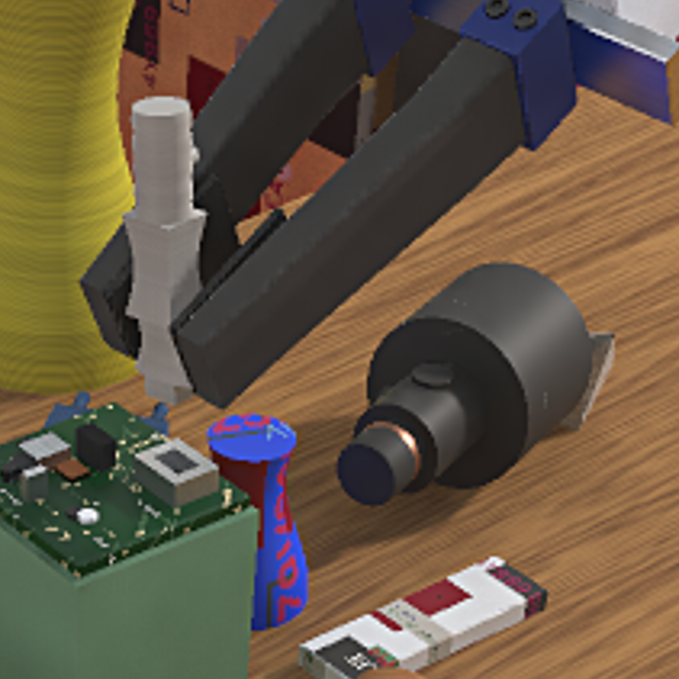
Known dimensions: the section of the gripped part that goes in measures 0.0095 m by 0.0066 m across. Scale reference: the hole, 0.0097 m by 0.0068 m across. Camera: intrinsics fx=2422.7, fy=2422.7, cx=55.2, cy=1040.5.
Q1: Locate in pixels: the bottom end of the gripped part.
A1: [169, 396]
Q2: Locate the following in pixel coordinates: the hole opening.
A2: [176, 461]
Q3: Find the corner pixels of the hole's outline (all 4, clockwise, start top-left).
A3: [152, 456], [175, 448], [200, 465], [177, 474]
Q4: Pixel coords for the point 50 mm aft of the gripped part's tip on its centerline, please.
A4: [163, 184]
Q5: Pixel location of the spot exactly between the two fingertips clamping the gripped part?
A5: [151, 345]
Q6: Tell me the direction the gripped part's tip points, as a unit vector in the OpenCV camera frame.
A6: [0.06, 0.77, 0.64]
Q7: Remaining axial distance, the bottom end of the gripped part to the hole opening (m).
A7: 0.0175 m
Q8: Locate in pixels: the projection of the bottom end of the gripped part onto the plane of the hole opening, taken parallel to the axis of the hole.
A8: [167, 461]
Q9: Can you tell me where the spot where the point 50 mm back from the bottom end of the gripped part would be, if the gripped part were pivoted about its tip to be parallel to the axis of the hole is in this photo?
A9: [178, 192]
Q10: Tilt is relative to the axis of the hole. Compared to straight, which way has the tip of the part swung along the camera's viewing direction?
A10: Toward the camera
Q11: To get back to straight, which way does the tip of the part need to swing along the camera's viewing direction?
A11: Away from the camera
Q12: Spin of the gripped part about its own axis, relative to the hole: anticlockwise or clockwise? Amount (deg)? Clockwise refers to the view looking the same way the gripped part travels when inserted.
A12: Unclear from this view: probably between 11° clockwise and 25° anticlockwise. I'd look again from closer, or from another side.
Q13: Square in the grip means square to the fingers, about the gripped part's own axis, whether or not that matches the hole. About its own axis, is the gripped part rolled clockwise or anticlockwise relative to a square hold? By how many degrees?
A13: Hard to tell from this view: probably between 8° clockwise and 28° anticlockwise. I'd look again from closer, or from another side.
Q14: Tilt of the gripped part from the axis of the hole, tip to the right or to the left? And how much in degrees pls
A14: Right, 4°
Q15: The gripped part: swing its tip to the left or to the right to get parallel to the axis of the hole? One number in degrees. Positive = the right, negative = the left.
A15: -4
